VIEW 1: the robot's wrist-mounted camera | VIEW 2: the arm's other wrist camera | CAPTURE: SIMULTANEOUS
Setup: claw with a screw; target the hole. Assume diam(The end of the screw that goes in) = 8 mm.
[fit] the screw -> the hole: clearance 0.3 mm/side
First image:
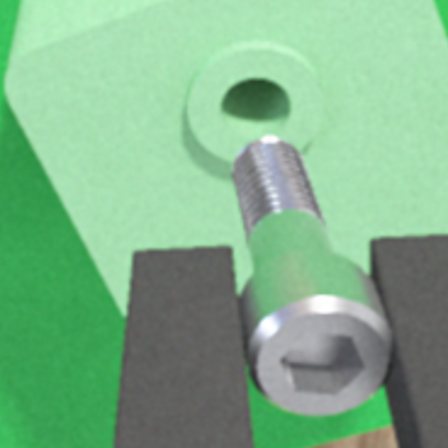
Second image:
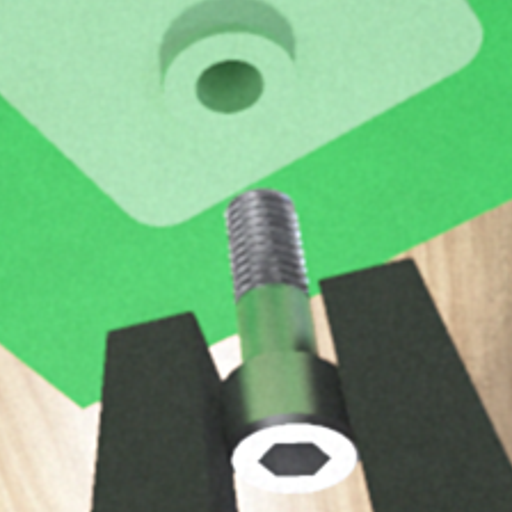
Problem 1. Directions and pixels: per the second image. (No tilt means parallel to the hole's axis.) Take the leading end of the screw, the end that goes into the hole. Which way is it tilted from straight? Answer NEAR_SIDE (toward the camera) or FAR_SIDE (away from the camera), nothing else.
NEAR_SIDE
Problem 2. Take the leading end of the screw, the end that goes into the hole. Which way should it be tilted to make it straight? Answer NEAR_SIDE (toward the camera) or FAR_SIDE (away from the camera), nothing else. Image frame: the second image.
FAR_SIDE
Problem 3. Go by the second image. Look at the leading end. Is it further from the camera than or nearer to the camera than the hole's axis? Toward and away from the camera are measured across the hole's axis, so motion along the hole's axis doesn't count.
Further
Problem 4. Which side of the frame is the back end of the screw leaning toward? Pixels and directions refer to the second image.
Left
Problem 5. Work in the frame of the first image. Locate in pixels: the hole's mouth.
(255, 108)
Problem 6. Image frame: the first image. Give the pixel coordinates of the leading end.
(267, 167)
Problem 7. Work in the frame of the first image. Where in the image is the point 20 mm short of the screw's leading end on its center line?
(299, 282)
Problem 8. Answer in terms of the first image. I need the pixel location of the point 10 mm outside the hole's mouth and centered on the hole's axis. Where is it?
(263, 153)
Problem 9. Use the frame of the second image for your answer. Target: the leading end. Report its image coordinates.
(259, 210)
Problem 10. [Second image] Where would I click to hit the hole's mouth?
(229, 87)
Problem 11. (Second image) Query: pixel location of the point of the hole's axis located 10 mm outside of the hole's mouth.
(240, 139)
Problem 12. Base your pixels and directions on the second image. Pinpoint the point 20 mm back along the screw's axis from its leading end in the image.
(280, 358)
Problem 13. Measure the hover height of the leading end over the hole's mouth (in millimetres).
18.3
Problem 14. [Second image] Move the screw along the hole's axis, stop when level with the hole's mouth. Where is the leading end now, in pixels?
(239, 108)
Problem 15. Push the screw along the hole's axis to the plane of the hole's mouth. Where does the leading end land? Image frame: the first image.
(252, 82)
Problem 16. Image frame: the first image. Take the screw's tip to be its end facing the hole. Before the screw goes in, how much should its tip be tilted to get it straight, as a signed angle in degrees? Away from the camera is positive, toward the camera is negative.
-2°
